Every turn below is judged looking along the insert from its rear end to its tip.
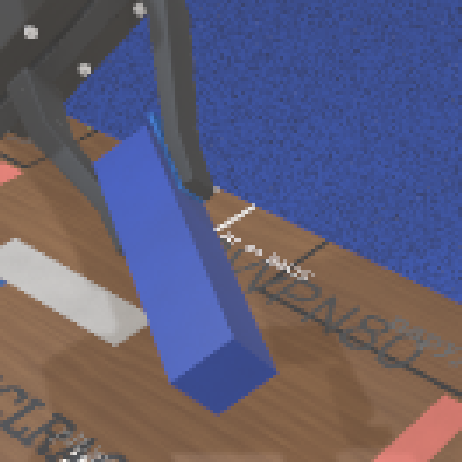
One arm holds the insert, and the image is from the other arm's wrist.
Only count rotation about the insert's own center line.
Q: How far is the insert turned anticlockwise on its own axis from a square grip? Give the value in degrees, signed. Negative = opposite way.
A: 10
